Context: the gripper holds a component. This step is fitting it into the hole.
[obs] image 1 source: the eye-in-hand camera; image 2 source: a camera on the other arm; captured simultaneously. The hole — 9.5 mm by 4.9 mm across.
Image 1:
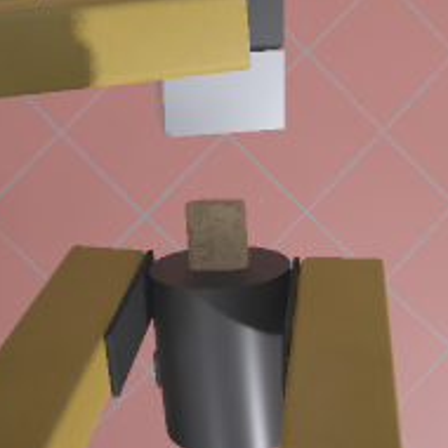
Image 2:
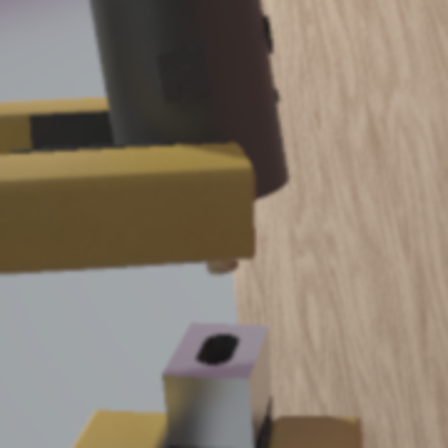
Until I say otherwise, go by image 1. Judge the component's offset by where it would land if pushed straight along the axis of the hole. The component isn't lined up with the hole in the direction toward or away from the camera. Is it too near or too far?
Too far

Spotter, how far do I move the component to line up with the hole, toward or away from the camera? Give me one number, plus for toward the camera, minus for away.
+1.3 mm

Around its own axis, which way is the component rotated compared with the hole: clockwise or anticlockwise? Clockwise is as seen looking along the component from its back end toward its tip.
Anticlockwise

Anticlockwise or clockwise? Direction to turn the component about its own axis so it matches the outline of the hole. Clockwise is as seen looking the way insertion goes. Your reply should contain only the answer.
Clockwise

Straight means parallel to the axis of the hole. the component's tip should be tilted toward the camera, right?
yes

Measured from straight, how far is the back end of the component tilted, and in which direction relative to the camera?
8°, toward the camera

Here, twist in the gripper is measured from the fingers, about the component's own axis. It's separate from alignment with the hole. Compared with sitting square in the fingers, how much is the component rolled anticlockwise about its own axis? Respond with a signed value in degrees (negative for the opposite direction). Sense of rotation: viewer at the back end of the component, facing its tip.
-5

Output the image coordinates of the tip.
[214, 202]

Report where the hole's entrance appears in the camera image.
[218, 121]

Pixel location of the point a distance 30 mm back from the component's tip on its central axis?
[230, 392]

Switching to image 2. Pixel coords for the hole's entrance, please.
[218, 349]

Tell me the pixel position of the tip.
[222, 263]

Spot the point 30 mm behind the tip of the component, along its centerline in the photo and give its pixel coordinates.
[179, 22]

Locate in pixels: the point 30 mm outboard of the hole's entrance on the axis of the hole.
[205, 120]

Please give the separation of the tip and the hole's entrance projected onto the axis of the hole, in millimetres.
12.2 mm

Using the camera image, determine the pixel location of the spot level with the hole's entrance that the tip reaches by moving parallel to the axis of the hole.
[228, 351]

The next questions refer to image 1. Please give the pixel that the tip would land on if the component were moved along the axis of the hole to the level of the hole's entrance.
[211, 119]
